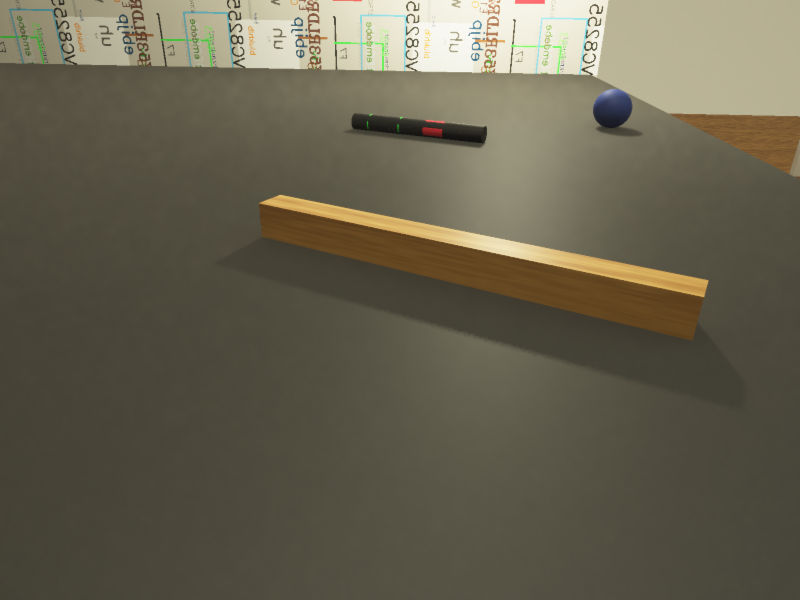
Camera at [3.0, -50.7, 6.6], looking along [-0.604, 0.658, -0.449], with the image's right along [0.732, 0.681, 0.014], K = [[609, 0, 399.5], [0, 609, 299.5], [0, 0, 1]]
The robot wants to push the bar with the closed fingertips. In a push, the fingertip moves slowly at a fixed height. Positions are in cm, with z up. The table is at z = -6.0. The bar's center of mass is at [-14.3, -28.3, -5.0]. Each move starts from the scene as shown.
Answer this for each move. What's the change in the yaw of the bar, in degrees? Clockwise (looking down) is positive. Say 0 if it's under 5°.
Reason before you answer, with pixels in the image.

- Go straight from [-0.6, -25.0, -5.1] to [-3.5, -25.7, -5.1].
Center of mass: [450, 255]
Path: [768, 327] to [687, 309]
The line of the push goes through the center of mass.
That leaves almost no lever to turn it.
Answer: 0

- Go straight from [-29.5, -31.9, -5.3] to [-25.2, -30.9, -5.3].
Center of mass: [450, 255]
Path: [219, 208] to [275, 220]
The line of the push goes through the center of mass.
That leaves almost no lever to turn it.
Answer: 0
